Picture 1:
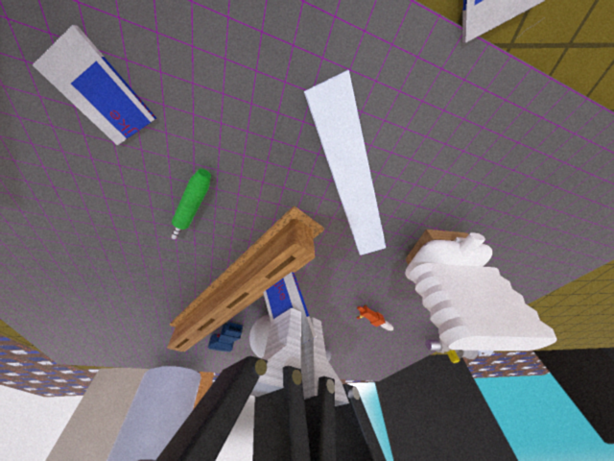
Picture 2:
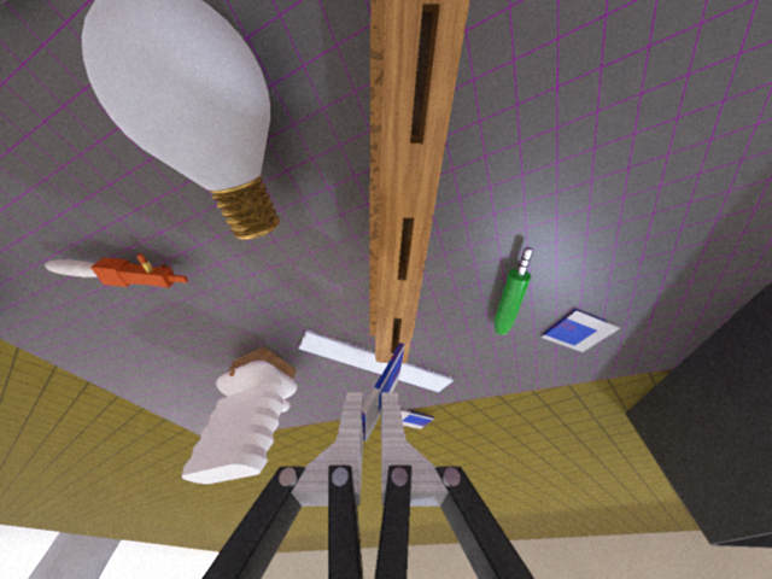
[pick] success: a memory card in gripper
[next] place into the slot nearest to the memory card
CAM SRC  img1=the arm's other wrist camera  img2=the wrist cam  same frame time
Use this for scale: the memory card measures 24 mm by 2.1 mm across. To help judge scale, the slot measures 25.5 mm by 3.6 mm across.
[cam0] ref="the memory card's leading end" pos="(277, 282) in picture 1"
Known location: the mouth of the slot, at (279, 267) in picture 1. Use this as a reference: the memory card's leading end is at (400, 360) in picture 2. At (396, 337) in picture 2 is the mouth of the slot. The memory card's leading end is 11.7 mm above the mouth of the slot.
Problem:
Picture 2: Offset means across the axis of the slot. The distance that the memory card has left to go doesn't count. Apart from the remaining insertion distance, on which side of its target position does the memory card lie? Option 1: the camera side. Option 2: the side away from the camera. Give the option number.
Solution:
2

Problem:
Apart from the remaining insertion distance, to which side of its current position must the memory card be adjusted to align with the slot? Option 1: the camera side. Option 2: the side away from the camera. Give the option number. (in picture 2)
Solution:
1

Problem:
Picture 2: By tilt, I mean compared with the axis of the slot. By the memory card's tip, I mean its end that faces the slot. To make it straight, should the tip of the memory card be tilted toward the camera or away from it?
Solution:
The tip should be tilted 3° toward the camera.

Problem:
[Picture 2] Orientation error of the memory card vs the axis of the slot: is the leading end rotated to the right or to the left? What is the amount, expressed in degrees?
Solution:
Right, 25 deg
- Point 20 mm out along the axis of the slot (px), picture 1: (278, 298)
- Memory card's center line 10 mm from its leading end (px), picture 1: (283, 300)
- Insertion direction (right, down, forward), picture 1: [-0.04, -0.67, 0.74]
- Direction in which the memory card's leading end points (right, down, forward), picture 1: [-0.33, -0.82, 0.47]
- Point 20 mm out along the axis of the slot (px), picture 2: (396, 375)
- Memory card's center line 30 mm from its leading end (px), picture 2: (366, 422)
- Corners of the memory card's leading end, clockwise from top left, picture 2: (400, 342), (404, 344), (400, 376), (396, 374)
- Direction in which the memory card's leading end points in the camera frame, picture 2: [0.45, -0.57, 0.68]
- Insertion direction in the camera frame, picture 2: [0.04, -0.66, 0.75]
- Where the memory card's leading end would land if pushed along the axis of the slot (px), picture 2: (399, 339)
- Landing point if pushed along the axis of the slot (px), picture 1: (278, 265)

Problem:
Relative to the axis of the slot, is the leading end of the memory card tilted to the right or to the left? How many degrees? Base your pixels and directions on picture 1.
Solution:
Left, 19 deg

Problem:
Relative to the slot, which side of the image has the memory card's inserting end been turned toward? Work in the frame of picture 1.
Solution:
Left

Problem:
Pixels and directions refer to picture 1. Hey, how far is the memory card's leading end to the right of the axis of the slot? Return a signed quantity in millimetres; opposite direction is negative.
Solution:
-0.6

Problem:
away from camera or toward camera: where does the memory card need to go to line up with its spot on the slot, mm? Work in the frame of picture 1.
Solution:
away from camera, 2.4 mm

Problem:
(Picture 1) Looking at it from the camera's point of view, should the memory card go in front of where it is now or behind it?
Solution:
behind
